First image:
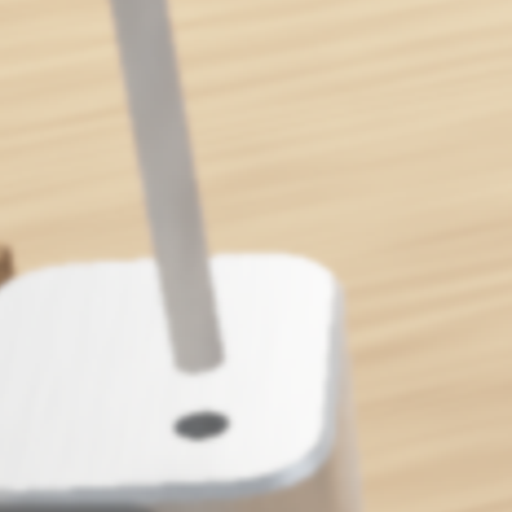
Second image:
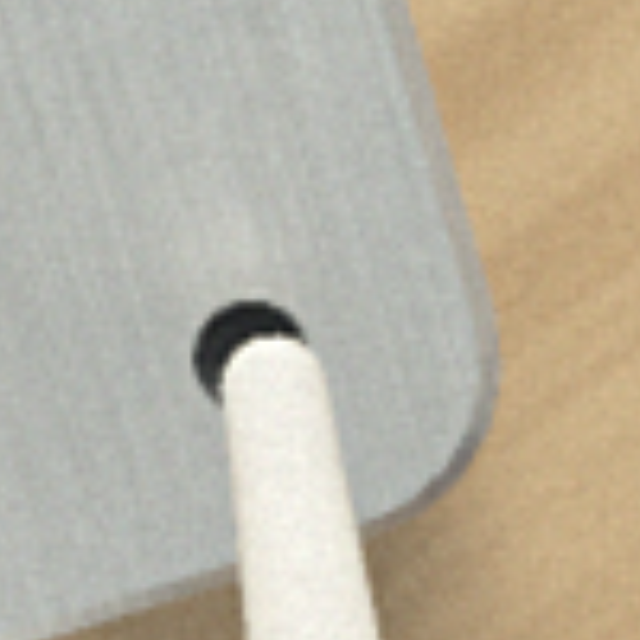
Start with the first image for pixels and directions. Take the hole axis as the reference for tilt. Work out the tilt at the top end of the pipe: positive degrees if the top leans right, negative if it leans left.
-2°

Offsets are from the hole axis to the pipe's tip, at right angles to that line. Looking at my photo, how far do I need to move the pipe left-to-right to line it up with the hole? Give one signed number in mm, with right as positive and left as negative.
-0.7 mm
